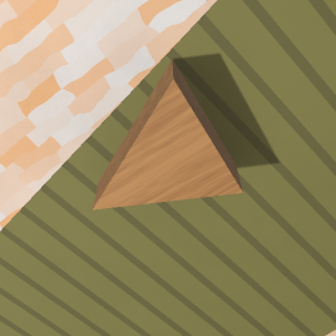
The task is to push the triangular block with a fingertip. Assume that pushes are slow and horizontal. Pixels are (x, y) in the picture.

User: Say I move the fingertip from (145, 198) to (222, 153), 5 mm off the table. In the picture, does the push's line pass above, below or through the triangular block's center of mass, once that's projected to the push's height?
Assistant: Below it

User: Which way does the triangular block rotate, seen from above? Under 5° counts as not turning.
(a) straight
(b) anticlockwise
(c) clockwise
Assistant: b
